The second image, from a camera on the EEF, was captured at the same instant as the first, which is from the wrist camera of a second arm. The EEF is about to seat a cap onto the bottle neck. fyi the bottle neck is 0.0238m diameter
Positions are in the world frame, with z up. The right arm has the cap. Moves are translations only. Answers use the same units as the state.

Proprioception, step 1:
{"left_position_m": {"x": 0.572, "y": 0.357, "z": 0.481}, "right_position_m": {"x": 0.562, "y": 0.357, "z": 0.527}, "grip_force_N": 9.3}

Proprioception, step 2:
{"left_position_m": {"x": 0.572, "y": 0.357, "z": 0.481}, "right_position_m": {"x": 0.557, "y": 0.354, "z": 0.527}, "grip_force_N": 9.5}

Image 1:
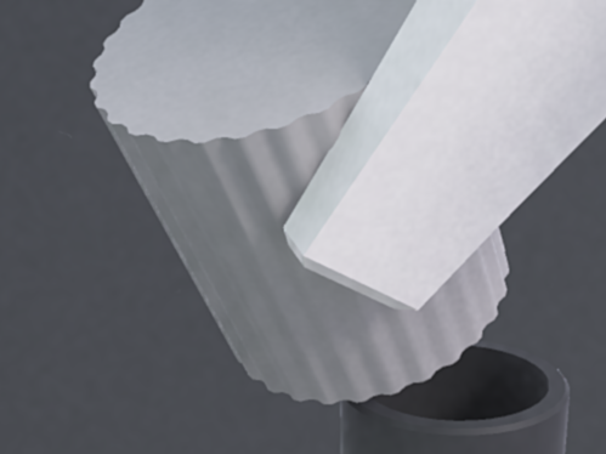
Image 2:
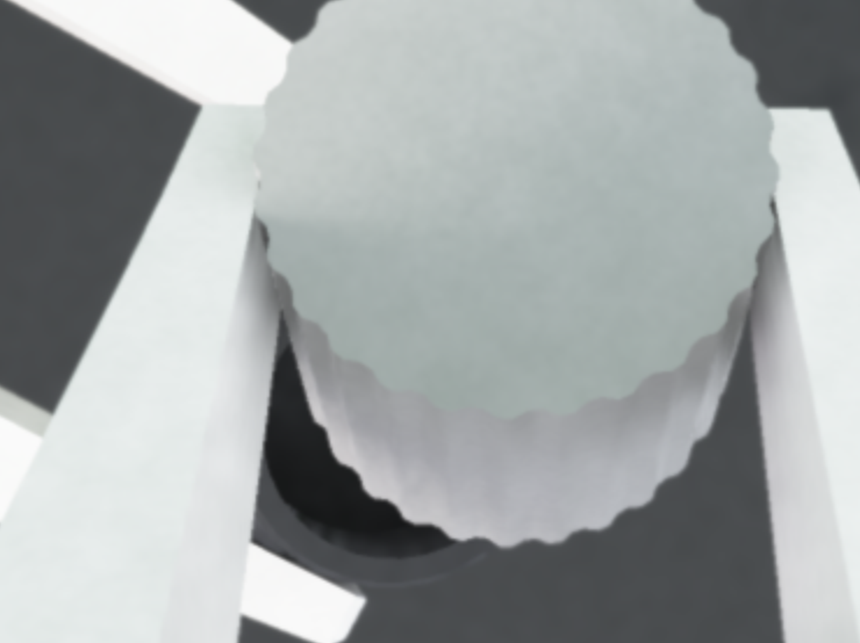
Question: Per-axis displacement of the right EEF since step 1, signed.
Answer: {"x": -0.005, "y": -0.003, "z": 0.000}

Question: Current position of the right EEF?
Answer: {"x": 0.557, "y": 0.354, "z": 0.527}

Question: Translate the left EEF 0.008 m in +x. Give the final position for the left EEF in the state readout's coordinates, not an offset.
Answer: {"x": 0.580, "y": 0.357, "z": 0.481}
